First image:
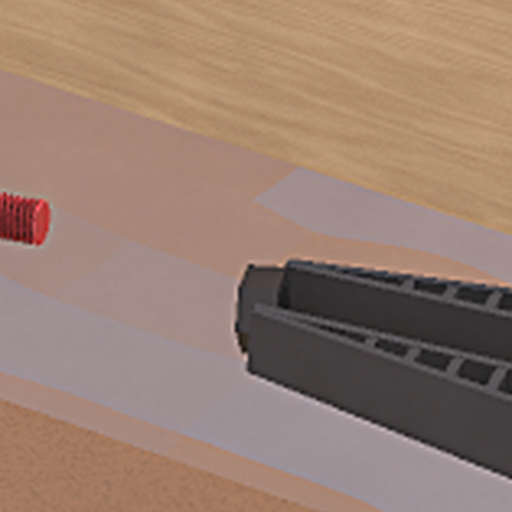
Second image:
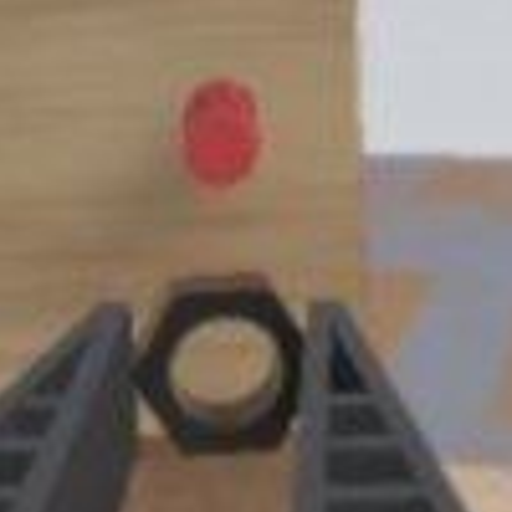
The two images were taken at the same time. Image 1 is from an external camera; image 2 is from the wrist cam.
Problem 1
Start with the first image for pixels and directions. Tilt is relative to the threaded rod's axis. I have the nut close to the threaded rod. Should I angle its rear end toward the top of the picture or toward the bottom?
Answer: Bottom
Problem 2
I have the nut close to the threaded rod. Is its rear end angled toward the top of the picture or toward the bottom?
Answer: Top
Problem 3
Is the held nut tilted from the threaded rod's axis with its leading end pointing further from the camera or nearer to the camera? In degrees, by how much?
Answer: Nearer, 3°
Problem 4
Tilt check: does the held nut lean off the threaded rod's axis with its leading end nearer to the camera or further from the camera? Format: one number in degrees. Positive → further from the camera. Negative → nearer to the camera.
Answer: -3
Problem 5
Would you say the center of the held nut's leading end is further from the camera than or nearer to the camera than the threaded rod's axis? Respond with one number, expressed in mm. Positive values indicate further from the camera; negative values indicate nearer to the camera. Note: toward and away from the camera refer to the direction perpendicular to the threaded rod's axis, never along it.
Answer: 5
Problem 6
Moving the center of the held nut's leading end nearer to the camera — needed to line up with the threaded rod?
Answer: Yes
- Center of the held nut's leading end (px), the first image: (243, 308)
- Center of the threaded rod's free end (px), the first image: (42, 223)
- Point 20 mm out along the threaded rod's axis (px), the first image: (154, 242)
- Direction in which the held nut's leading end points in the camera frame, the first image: [-0.97, -0.11, 0.20]
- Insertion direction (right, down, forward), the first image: [-0.95, -0.20, 0.23]
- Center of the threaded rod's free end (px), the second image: (220, 149)
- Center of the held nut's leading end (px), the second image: (219, 351)
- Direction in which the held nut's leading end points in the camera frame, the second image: [-0.04, -0.16, 0.99]
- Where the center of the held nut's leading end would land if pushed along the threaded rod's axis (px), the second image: (221, 243)
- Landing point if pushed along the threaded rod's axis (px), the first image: (43, 274)
